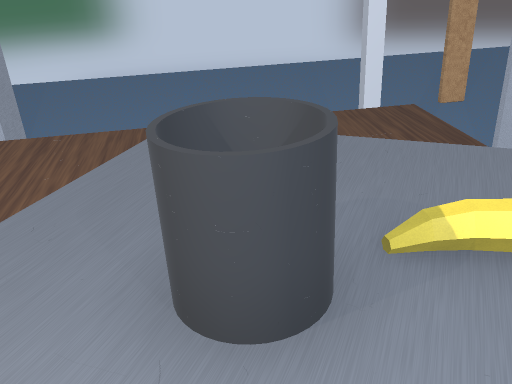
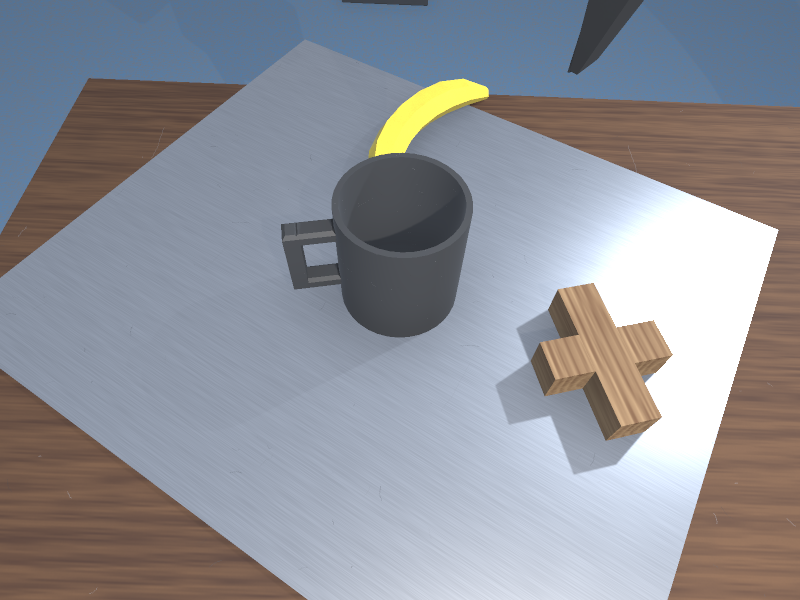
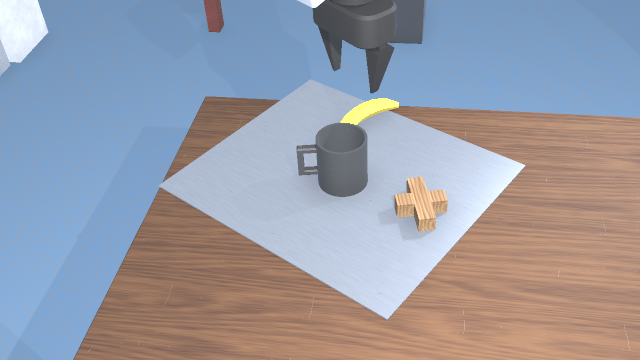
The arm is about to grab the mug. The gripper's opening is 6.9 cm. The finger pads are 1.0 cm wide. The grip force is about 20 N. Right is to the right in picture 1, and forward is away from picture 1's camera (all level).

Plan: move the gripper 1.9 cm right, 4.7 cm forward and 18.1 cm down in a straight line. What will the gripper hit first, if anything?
The mug
